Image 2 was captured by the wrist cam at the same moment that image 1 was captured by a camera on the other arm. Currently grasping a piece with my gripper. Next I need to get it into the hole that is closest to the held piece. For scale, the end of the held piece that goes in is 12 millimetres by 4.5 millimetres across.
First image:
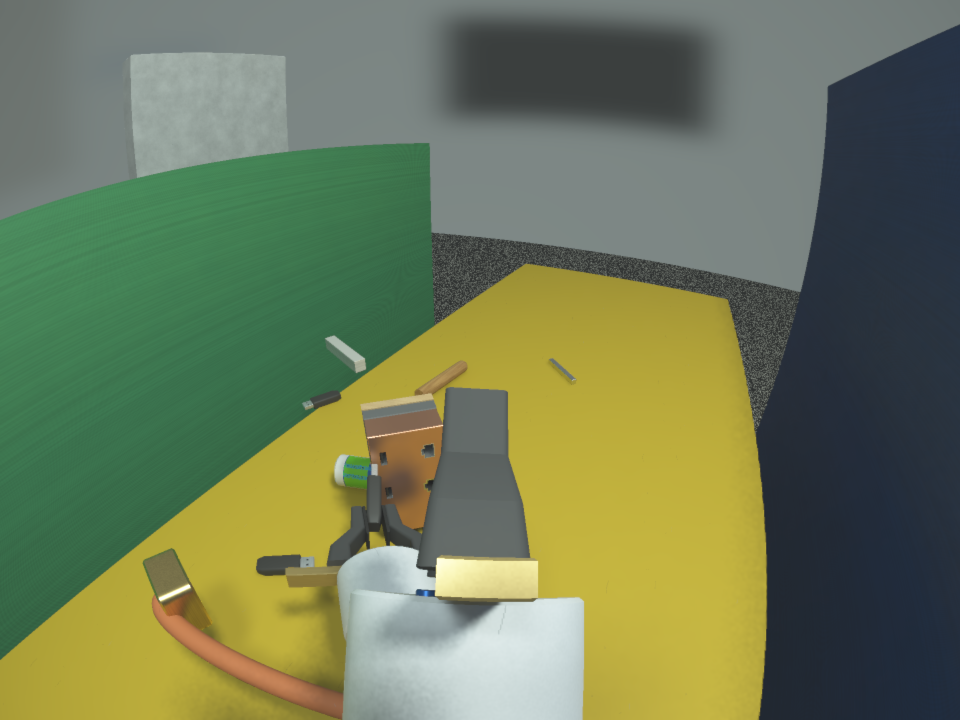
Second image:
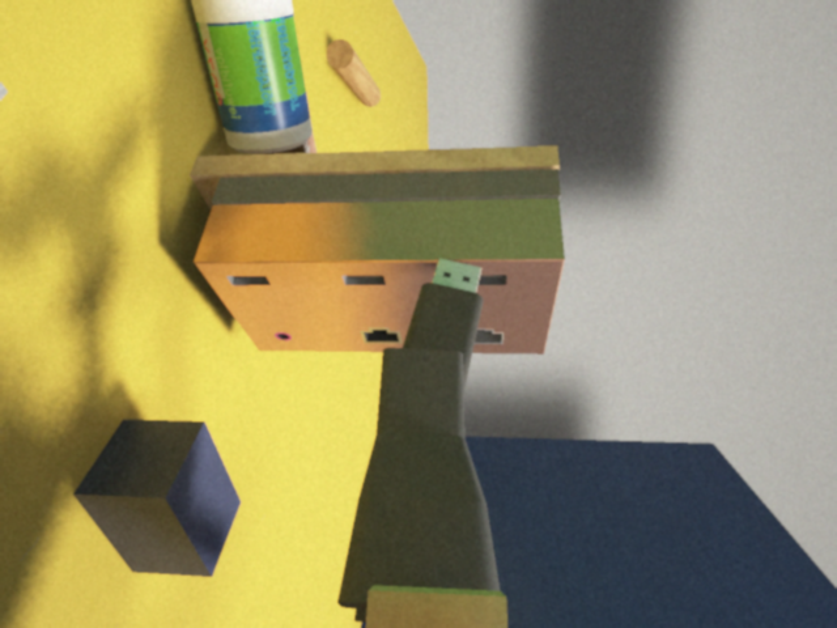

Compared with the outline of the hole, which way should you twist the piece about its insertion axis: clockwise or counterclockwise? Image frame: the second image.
Twist it counterclockwise.
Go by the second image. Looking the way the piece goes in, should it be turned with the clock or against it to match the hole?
Against it
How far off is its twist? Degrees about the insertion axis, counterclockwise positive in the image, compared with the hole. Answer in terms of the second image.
-9
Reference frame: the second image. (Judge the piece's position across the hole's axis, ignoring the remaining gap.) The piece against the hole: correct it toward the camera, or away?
away
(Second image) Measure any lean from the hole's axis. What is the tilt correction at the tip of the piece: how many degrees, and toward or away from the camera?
9° toward the camera
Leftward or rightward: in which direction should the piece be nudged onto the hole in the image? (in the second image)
Rightward
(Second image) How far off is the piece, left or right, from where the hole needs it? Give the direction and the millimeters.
7.3 mm left
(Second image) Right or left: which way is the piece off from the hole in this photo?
It's off to the left.
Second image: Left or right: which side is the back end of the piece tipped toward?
Left
